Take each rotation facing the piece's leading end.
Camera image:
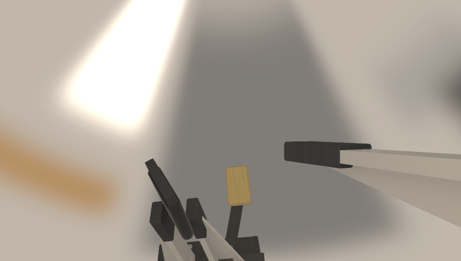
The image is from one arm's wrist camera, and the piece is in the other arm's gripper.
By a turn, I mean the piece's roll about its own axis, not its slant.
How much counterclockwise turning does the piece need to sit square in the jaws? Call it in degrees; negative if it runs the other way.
-31
